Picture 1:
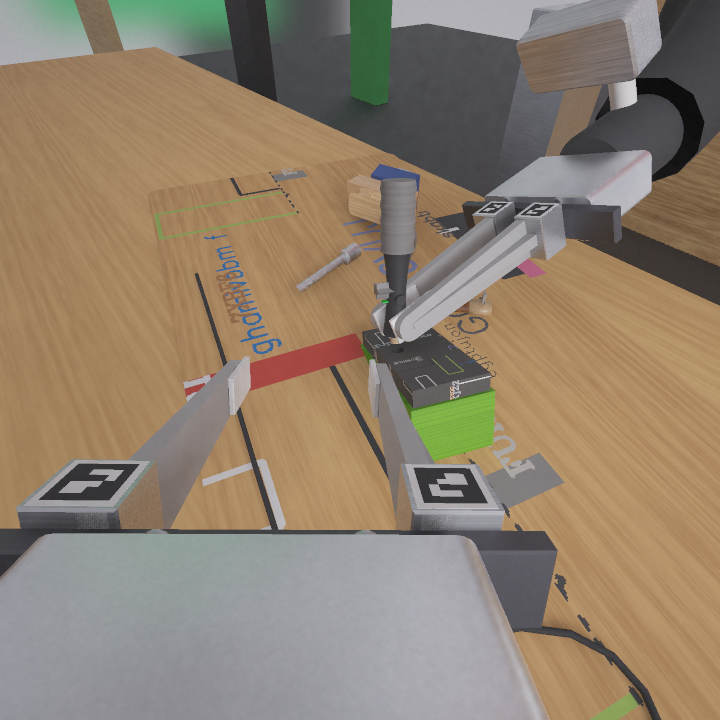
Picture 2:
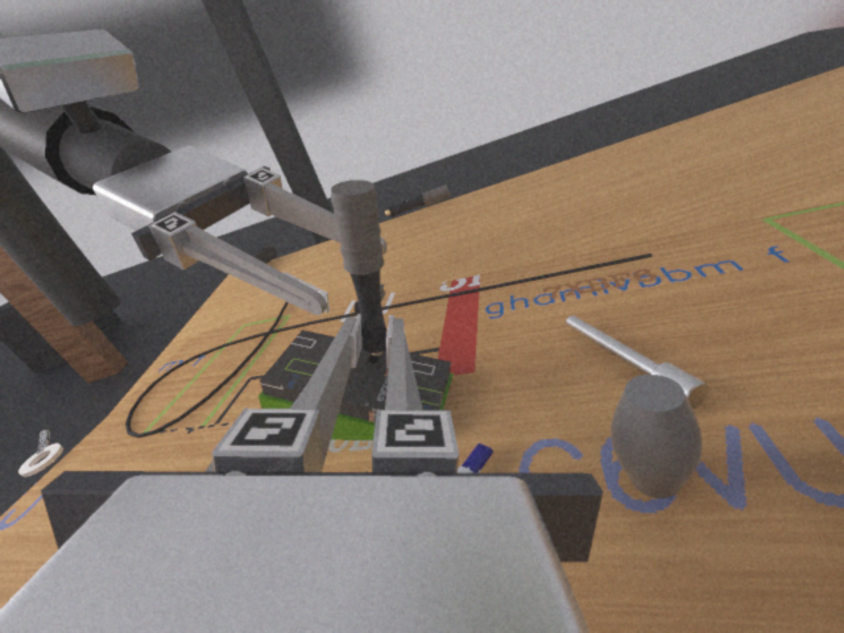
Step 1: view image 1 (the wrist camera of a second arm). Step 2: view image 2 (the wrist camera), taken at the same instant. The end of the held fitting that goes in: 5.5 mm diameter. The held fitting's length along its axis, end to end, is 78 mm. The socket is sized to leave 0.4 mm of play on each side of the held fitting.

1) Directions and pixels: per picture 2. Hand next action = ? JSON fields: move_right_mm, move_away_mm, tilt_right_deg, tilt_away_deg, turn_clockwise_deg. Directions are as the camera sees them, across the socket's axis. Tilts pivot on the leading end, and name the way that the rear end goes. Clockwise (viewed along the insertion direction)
{"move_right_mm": -1.6, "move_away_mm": 0.0, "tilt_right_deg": 5, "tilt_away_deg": 1, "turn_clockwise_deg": 0}
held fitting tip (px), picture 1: (395, 341)
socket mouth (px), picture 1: (398, 350)
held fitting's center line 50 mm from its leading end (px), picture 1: (397, 245)
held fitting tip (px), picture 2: (377, 351)
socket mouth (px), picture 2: (374, 358)
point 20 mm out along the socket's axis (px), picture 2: (373, 325)
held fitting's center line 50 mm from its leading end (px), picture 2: (363, 258)
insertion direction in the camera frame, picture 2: [-0.05, 0.80, 0.59]
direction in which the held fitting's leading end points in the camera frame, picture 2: [0.04, 0.78, 0.62]
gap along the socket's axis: 4.4 mm
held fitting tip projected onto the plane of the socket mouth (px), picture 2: (377, 358)
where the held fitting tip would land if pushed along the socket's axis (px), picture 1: (396, 349)
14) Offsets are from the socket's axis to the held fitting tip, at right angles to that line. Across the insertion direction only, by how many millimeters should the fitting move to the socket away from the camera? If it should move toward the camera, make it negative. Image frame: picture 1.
-1.3 mm
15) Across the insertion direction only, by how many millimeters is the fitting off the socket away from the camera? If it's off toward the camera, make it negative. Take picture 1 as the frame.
+1.3 mm
